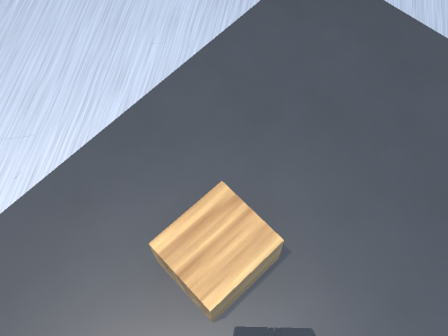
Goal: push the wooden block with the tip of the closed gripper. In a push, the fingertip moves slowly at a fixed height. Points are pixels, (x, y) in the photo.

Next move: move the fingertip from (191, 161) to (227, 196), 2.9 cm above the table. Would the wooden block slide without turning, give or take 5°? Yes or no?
No
